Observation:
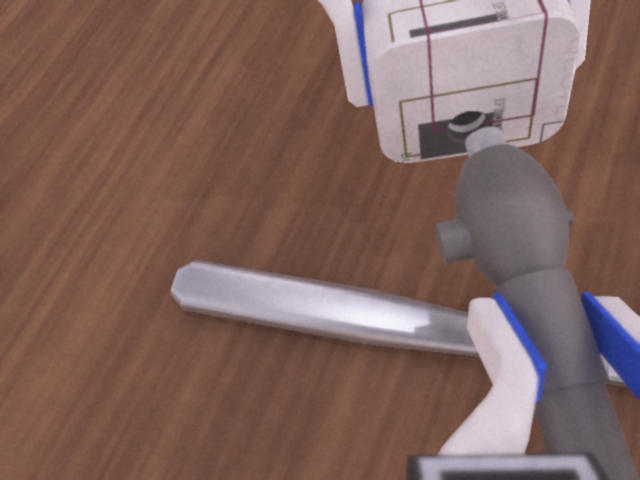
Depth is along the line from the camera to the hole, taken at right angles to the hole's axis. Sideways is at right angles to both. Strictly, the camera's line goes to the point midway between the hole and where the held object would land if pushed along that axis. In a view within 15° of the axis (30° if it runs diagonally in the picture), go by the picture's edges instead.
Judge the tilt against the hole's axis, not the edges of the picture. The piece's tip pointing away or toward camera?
toward
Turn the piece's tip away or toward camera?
away
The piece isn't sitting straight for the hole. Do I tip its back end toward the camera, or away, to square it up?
Toward
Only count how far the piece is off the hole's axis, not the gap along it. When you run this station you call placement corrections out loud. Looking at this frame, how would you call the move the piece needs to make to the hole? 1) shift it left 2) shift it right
1
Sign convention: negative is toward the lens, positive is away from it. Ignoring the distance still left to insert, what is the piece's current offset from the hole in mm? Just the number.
-3
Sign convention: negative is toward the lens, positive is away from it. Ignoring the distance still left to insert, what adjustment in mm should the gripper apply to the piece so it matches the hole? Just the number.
3
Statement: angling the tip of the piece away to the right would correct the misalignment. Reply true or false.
true
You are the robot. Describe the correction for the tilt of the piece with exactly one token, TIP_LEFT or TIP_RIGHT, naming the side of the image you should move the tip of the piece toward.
TIP_RIGHT
